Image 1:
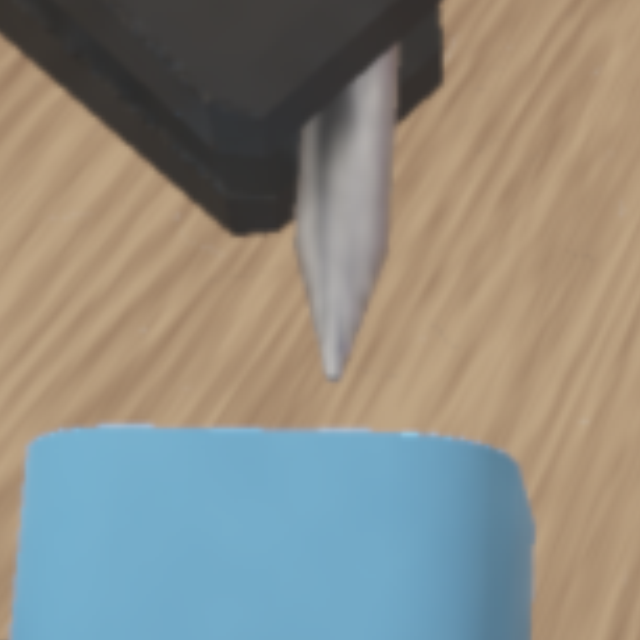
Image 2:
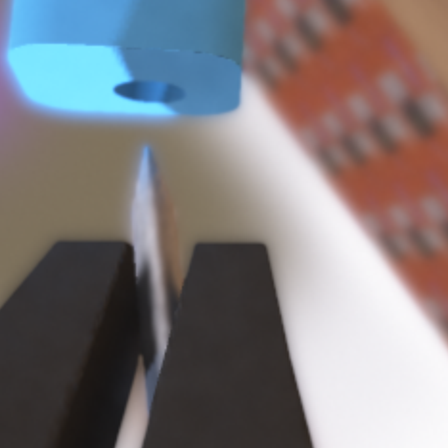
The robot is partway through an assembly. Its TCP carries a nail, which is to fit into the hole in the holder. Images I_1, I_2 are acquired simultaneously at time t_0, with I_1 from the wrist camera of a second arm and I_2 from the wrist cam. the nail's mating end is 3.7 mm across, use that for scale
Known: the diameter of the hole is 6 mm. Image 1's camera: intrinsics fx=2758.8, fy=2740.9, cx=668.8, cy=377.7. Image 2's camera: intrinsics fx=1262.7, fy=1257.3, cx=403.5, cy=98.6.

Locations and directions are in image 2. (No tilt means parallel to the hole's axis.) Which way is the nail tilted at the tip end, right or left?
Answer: Left

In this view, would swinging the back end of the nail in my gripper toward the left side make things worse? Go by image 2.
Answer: No

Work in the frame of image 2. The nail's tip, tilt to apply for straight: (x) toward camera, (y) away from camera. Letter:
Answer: x

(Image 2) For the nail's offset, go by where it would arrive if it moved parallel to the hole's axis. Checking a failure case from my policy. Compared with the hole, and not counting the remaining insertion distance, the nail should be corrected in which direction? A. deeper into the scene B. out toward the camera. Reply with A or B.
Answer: A
